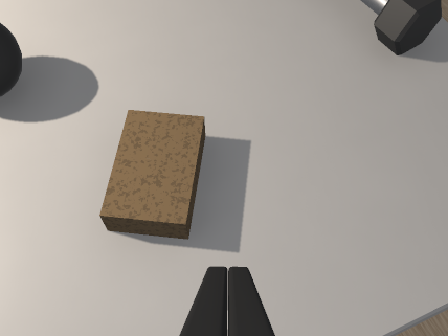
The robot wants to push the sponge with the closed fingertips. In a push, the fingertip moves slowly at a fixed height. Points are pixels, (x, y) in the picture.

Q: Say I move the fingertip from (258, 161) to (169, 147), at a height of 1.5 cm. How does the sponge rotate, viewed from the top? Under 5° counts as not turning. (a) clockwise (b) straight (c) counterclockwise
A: c
